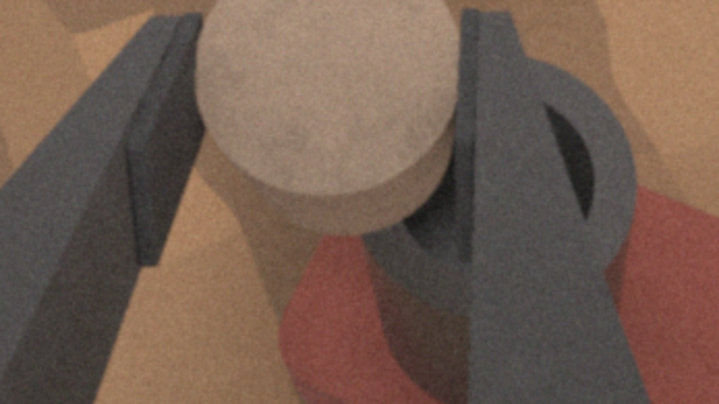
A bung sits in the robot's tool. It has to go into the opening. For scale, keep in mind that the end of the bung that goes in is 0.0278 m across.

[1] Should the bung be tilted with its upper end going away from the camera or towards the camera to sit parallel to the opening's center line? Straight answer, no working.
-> away
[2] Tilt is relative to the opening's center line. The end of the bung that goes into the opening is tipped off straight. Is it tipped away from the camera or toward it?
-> away
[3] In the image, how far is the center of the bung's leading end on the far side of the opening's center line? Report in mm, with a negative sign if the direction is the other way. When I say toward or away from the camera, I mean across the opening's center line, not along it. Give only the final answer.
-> -3.3
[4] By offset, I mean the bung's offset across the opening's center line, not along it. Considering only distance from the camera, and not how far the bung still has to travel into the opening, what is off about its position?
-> It is too close to the camera
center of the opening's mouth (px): (494, 181)
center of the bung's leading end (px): (347, 133)
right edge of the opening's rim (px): (593, 168)
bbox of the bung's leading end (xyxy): [242, 34, 453, 235]
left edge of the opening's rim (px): (394, 194)
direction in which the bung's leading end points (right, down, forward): [0.00, 0.34, 0.94]
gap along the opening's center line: 29.8 mm
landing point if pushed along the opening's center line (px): (366, 220)
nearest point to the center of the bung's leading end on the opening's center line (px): (491, 90)
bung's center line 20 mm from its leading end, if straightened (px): (331, 60)
